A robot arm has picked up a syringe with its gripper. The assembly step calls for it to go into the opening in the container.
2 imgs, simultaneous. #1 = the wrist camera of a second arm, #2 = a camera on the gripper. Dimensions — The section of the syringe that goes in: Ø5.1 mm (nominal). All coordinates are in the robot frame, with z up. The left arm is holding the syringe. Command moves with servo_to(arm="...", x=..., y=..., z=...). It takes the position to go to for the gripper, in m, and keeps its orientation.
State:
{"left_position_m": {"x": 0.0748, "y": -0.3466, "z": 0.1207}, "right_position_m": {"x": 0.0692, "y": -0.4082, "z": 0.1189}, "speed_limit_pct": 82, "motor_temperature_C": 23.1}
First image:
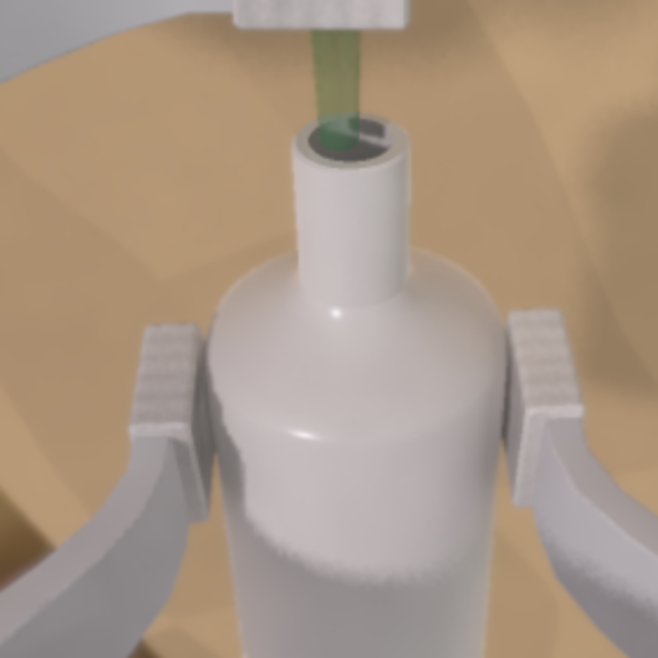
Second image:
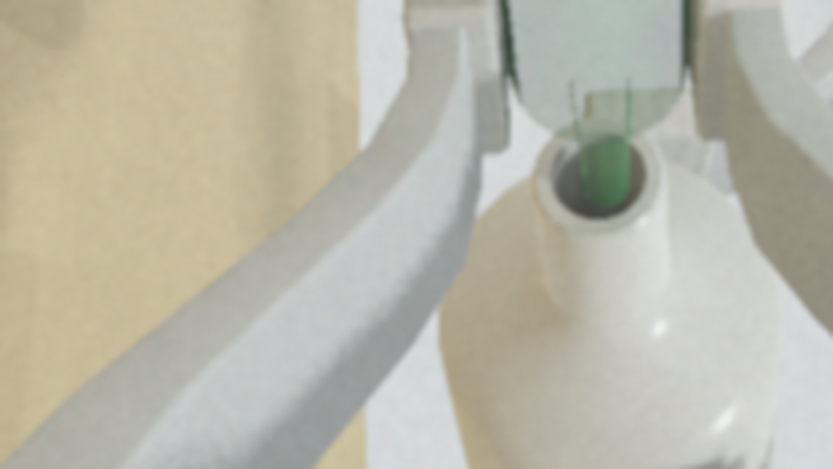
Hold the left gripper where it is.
servo_to(arm="left", x=0.0748, y=-0.3466, z=0.1207)
